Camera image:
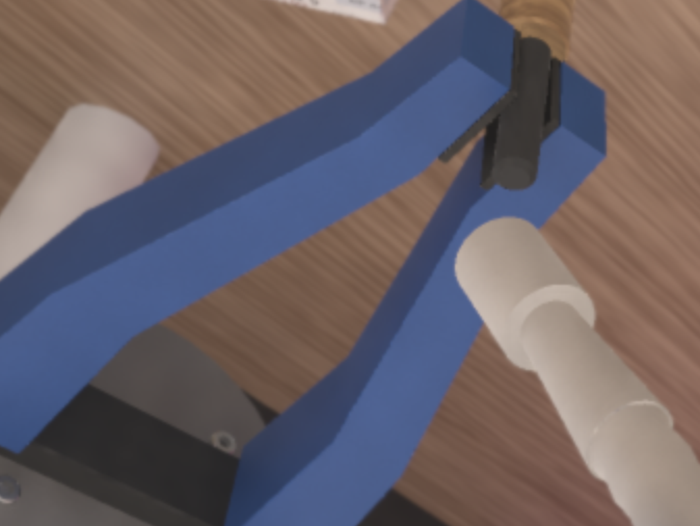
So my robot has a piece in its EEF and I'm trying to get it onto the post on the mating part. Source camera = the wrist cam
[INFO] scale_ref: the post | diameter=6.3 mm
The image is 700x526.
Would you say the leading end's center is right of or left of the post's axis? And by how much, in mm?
0.5 mm left
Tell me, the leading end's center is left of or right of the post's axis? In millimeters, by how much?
0.5 mm left
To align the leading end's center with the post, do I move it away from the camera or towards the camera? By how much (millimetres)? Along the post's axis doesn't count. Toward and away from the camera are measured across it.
2.7 mm away
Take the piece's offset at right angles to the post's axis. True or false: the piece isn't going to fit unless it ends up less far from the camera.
False
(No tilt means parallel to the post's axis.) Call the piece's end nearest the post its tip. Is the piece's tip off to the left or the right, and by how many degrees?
The left, 24°
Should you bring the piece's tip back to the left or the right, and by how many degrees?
The right, 24°
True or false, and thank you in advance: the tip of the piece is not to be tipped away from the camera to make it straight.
True
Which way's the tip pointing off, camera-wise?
Away from the camera.
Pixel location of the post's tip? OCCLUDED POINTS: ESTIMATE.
[513, 178]
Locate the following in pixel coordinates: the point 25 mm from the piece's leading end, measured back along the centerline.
[574, 363]
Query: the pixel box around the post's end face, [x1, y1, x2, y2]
[497, 166, 529, 190]
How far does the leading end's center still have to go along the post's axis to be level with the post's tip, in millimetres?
17.9 mm
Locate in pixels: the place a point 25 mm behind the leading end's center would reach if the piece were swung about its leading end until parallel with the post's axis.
[477, 412]
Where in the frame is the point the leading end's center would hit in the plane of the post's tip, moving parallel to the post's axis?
[512, 163]
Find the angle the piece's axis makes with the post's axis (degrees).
29
